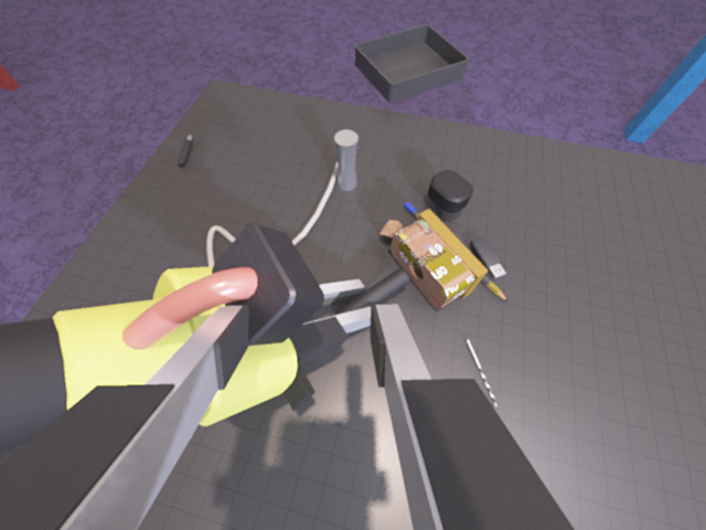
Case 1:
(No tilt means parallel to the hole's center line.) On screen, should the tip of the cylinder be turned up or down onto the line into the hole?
down

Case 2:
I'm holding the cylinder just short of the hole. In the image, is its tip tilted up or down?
Up

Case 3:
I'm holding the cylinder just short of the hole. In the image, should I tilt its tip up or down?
Down

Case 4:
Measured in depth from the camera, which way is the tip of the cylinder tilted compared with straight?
Toward the camera

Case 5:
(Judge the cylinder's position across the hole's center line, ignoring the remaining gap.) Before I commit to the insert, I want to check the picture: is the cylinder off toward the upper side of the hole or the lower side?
It's off toward the upper side in the picture.

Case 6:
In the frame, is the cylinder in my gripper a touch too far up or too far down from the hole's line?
up

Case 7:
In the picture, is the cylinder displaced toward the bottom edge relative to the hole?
No
